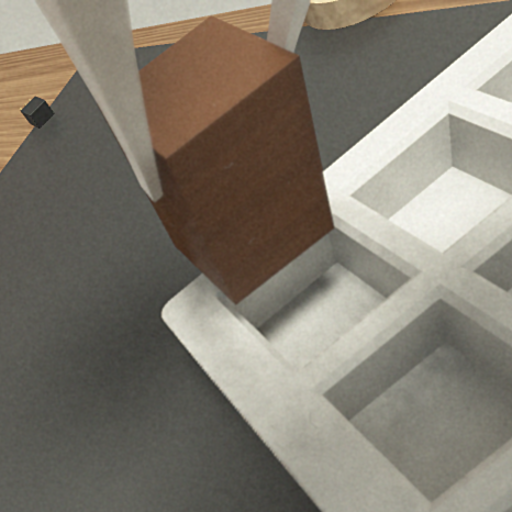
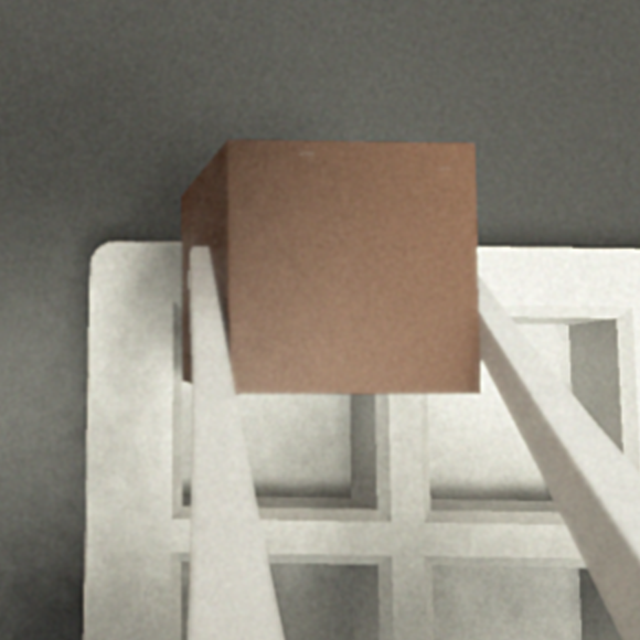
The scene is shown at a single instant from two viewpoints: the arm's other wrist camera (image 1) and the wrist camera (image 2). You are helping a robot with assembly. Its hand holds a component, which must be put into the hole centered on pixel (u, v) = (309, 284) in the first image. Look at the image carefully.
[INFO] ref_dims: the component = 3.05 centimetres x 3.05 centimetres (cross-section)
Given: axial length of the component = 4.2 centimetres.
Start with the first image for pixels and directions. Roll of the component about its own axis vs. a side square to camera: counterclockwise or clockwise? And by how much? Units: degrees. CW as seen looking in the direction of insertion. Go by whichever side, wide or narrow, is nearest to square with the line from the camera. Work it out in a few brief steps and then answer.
Across its leading end, its midline runs from (203, 274) to (296, 201)
Square to the camera, that would run from (196, 261) to (306, 213)
So it's rolled about 21° counterclockwise
Final answer: counterclockwise, 21°

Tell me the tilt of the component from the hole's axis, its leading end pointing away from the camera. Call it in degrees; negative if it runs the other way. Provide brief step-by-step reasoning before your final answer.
If it were straight, the component would be seen about 50° from end-on
It's seen about 48° from end-on
Its rear end leans 50 - 48 = 2° closer to the camera, so its leading end points farther from the camera
Final answer: 2

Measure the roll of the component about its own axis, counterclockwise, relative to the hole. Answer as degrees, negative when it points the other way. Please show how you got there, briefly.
Across its leading end, its midline runs from (203, 274) to (296, 201)
Matched to the hole, that would run from (203, 273) to (297, 202)
So it's rolled about 1° counterclockwise
Final answer: 1

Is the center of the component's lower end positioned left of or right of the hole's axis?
left

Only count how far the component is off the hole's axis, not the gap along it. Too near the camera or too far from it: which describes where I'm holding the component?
Too far from it.

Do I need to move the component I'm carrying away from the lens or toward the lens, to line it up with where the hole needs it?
I need to move it toward the lens.

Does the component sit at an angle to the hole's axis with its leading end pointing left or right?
left
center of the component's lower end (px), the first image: (250, 238)
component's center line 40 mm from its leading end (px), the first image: (194, 91)
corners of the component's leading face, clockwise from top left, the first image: (174, 246), (263, 178), (334, 228), (235, 305)
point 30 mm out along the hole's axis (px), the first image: (269, 189)
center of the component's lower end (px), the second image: (273, 288)
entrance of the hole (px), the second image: (280, 409)
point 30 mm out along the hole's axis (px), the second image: (320, 414)
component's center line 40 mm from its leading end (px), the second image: (349, 268)
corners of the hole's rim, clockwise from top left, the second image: (183, 310), (376, 313), (380, 511), (182, 508)
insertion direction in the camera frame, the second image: [0.00, 0.12, 0.99]
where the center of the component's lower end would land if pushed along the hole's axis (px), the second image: (267, 292)
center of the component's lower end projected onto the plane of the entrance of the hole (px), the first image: (257, 253)

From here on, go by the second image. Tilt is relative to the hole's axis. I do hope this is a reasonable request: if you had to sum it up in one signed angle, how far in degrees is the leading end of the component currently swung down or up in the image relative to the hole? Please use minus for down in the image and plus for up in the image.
+3°

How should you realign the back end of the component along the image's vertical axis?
Tilt it up

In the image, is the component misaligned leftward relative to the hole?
Yes
